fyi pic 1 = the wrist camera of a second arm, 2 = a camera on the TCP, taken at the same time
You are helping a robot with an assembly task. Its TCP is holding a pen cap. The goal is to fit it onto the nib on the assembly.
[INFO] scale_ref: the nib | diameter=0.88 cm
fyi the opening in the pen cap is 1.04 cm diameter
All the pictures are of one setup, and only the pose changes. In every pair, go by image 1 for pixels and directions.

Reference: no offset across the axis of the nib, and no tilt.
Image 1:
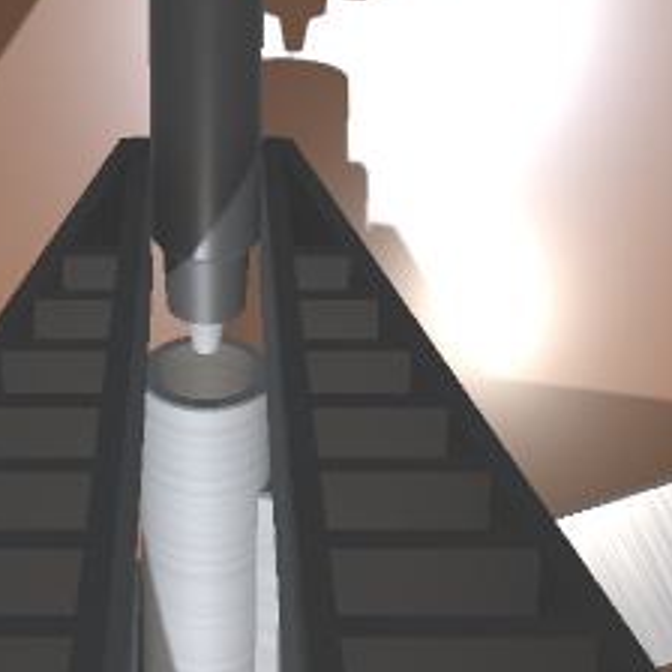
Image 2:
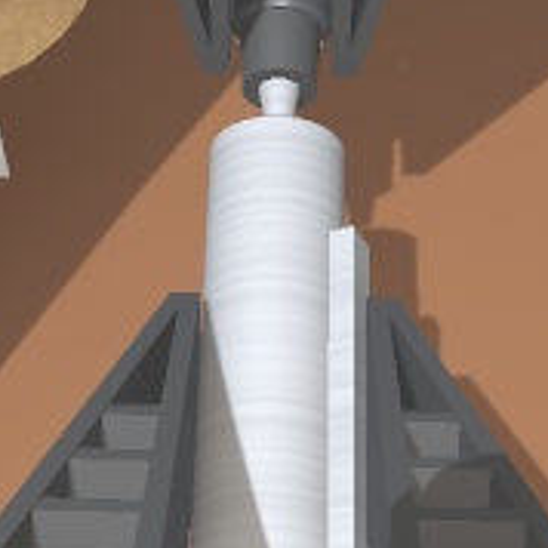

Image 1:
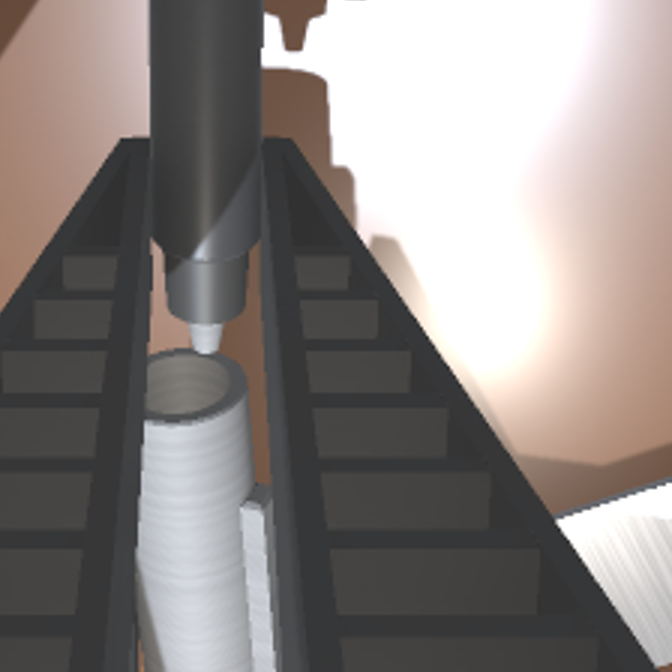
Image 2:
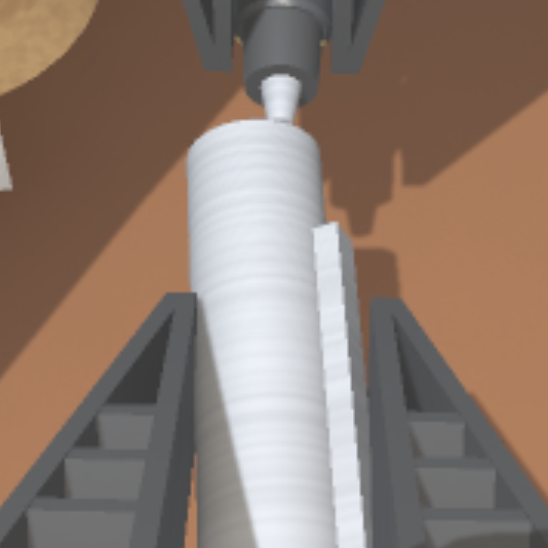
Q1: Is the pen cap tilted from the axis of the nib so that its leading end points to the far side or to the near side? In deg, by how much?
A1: 0°

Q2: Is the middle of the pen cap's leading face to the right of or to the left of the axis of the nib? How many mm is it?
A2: Left, 3 mm
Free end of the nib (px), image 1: [206, 346]
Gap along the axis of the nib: 4 mm

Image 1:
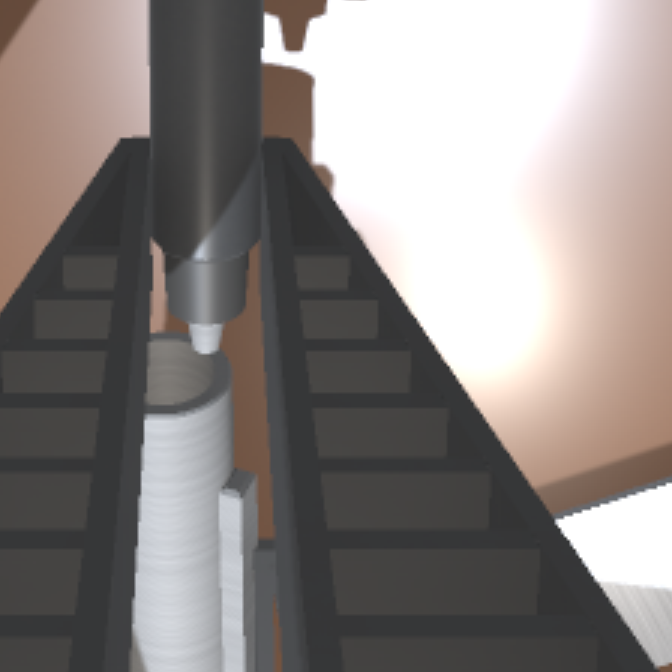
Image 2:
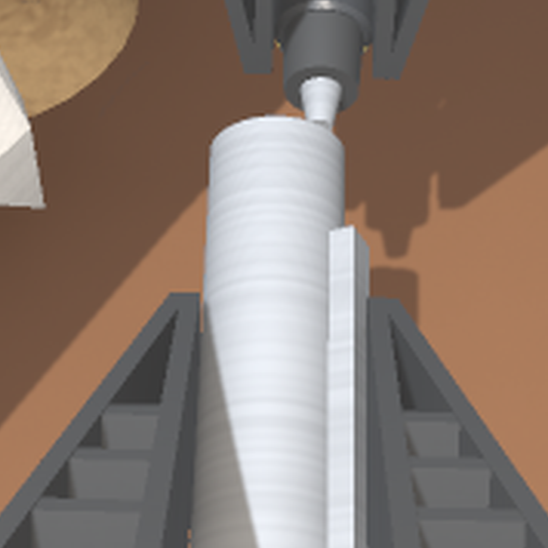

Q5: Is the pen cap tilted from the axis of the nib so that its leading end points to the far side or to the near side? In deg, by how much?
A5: Near side, 5°

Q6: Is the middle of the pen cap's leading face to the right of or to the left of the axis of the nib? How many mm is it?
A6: Left, 4 mm
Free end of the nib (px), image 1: [206, 346]
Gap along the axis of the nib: 3 mm
